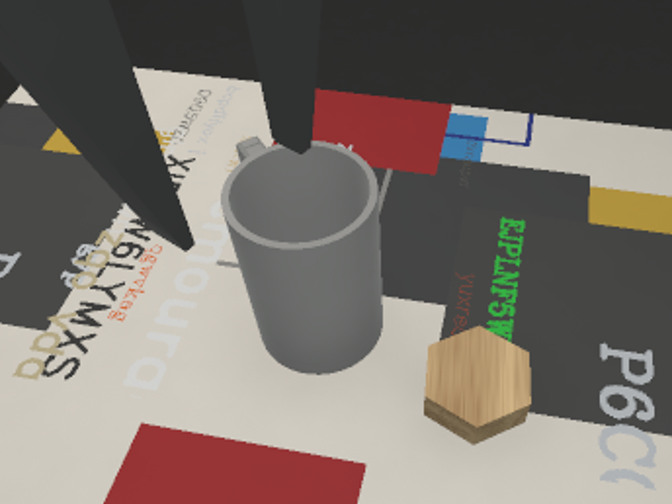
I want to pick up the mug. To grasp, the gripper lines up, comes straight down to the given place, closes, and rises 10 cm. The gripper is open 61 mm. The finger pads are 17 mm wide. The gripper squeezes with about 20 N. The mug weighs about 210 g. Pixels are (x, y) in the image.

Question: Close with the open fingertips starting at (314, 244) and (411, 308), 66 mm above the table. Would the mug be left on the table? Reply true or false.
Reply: false
